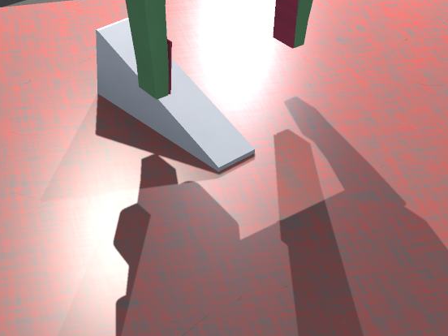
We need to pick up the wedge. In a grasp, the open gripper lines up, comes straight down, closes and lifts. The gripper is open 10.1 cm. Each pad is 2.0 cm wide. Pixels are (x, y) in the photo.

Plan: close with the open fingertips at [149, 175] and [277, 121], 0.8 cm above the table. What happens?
It's held firmly, and lifts cleanly.
